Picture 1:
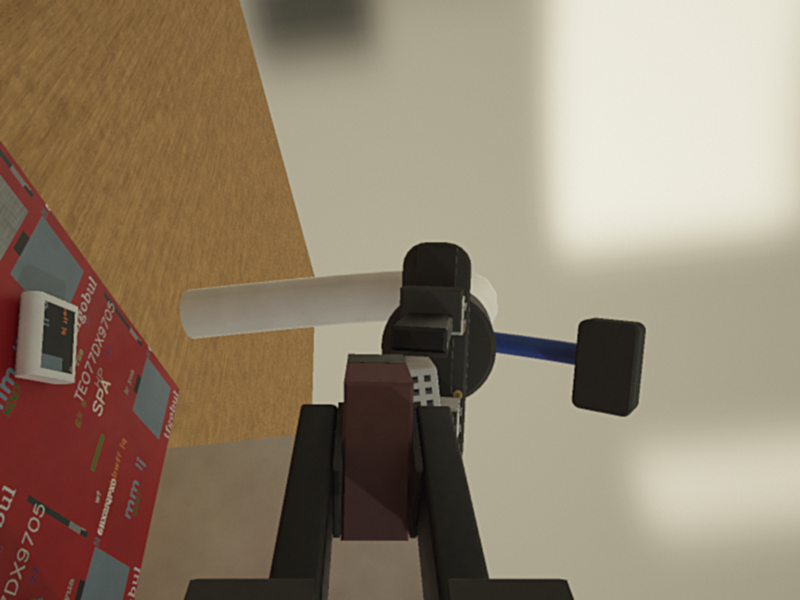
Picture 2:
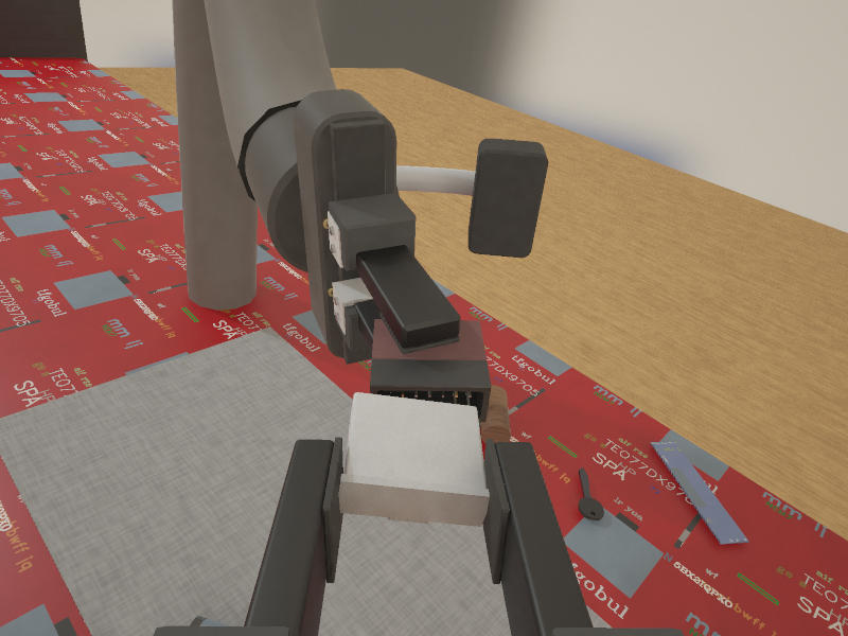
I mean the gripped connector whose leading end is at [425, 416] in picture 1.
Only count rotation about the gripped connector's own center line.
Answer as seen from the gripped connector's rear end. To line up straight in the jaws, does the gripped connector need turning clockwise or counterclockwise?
counterclockwise
